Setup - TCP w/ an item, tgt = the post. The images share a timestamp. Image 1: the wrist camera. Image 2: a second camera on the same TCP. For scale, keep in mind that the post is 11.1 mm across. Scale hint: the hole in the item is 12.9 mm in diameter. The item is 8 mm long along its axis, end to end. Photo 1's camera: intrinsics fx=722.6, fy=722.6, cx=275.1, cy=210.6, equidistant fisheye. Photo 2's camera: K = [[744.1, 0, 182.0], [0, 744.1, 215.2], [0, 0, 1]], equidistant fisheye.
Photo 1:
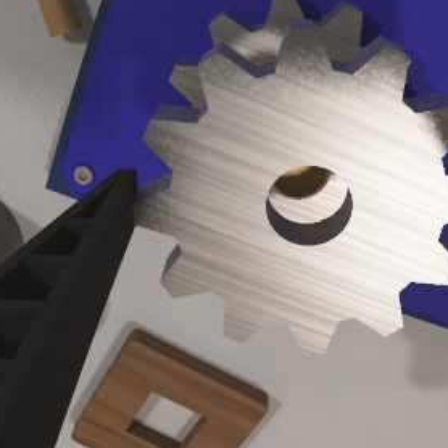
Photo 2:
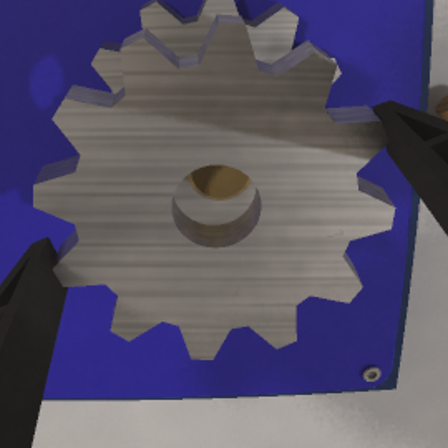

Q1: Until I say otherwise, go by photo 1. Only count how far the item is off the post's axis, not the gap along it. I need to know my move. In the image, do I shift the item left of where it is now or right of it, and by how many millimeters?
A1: Left of it, 1.2 mm

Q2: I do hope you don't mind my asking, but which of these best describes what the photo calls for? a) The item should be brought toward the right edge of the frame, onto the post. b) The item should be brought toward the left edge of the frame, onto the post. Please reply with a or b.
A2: b

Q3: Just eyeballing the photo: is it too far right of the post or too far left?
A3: It's too far right.
